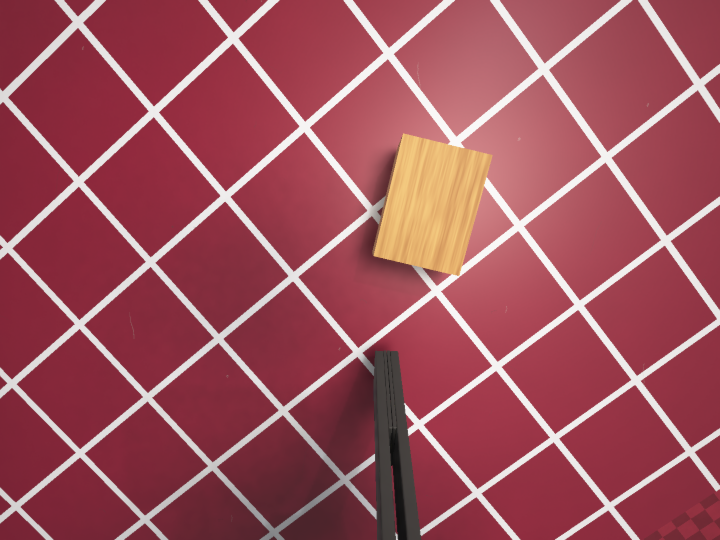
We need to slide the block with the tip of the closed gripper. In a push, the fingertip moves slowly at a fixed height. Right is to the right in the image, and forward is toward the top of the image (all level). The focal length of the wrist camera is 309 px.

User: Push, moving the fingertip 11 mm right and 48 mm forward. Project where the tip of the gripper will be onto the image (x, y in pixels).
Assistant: (413, 253)

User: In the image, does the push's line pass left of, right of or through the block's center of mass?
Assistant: Through it

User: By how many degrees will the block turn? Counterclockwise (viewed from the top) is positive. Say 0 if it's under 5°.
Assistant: 0
